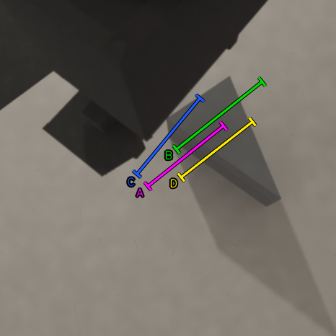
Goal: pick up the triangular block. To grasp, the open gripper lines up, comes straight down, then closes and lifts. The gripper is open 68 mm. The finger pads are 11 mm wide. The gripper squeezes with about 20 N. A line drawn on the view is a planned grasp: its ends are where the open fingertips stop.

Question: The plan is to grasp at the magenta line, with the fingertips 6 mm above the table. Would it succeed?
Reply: No
